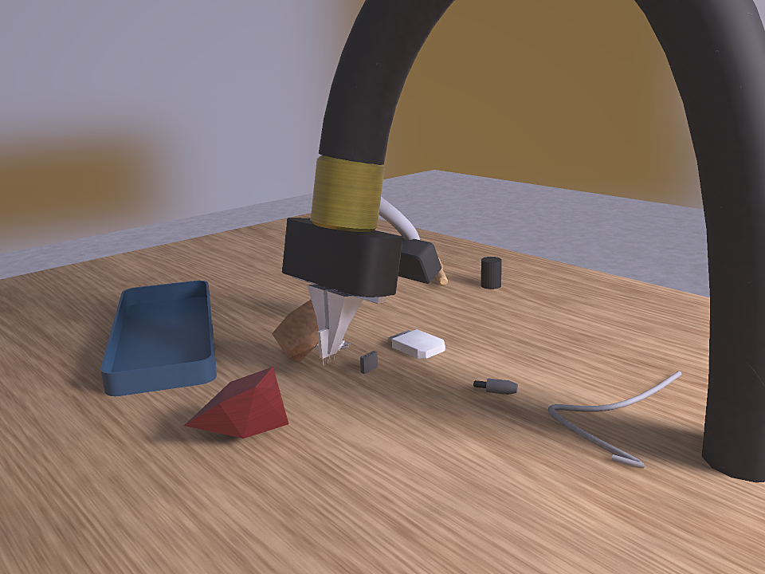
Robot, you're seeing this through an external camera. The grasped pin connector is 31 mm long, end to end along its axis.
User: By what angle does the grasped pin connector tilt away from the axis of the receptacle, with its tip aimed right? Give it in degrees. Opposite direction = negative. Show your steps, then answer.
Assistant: Tip at (328, 362)
30 mm back along its center line: (325, 329)
If it were straight, that would be at (326, 329)
The difference has a component of 0.8 px left
At about 1.21 px/mm, that's 0.8 / 1.21 = 0.7 mm
Its top leans asin(0.7 / 30) = 1° that way, so its tip points right
Final answer: 1
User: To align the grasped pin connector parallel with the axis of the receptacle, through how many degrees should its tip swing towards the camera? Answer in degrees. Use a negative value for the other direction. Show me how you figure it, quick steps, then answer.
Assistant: If it were straight, the grasped pin connector would be seen about 65° from end-on
It's seen about 66° from end-on
Its top leans 66 - 65 = 1° away from the camera, so its tip points towards the camera
Final answer: -1
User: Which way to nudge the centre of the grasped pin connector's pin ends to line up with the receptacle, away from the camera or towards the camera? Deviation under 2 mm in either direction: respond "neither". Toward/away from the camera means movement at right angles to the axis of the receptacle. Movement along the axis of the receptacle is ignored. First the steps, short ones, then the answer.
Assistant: Tip at (328, 362), receptacle at (368, 354)
Gap along the axis ≈ 2.0 mm
Pushed straight in, it lands at (329, 364)
Its miss has a component of 7.9 px towards the camera
Scale that way ≈ 0.49 px/mm
Offset = 7.9 / 0.49 = 16.1 mm
Final answer: Away
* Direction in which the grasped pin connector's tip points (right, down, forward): [0.06, 0.95, 0.31]
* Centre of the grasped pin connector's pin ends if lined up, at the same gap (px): (368, 352)
